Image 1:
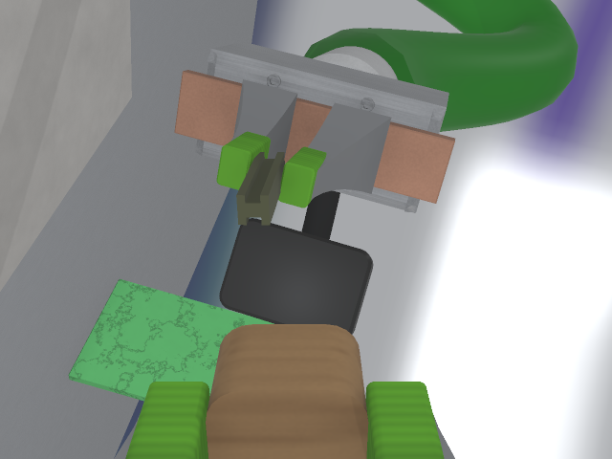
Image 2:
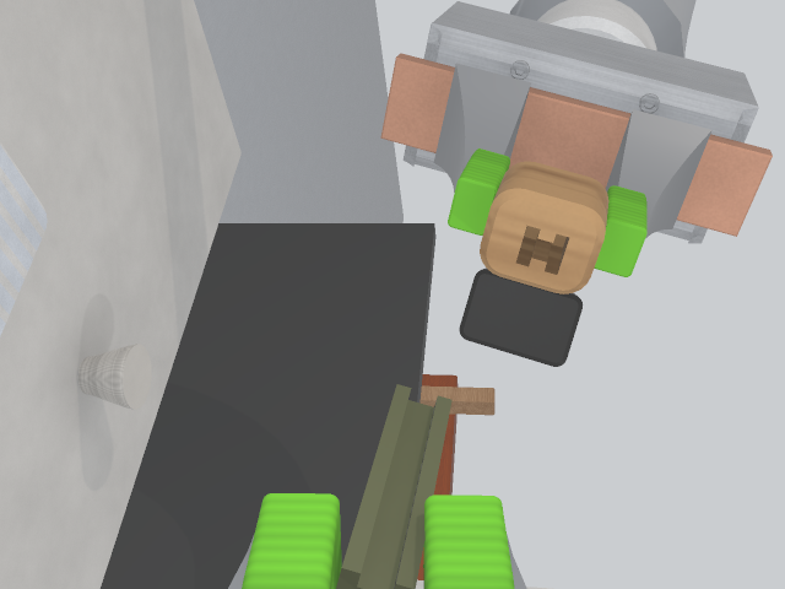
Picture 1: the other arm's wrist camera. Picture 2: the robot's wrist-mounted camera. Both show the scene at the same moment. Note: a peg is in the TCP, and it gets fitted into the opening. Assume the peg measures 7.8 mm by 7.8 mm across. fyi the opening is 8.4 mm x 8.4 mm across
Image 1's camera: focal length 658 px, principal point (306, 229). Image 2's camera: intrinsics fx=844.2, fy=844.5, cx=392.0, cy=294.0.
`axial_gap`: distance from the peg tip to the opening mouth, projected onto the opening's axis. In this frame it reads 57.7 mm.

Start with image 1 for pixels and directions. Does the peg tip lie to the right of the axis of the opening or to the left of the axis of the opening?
Left

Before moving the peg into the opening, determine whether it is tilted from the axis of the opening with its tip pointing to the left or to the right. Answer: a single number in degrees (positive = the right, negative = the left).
-5

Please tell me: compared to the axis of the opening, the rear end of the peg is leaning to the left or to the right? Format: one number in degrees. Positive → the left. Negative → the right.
-5

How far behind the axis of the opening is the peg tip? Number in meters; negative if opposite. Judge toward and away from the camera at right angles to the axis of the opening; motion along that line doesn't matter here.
-0.0008

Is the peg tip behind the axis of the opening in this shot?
No

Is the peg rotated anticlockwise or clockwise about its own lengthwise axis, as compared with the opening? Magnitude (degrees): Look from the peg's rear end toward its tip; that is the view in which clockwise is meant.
1° clockwise

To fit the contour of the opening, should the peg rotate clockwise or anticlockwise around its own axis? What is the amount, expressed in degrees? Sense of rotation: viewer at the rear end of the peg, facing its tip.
1° anticlockwise

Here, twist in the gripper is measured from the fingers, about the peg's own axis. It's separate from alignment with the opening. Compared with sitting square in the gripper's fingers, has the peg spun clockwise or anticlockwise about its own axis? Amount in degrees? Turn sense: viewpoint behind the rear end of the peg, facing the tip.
12° clockwise
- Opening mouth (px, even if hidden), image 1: (294, 364)
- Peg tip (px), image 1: (253, 210)
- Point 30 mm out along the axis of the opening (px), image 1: (296, 274)
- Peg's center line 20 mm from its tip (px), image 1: (264, 181)
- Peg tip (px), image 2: (418, 413)
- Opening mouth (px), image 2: (542, 250)
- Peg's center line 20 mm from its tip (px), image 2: (393, 513)
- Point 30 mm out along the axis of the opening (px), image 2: (522, 326)
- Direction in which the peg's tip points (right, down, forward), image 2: [0.17, -0.47, 0.87]
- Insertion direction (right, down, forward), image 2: [0.26, -0.46, 0.85]
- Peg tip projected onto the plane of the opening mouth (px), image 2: (485, 243)
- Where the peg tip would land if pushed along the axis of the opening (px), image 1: (227, 354)

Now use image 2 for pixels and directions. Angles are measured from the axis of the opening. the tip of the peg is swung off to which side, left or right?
left
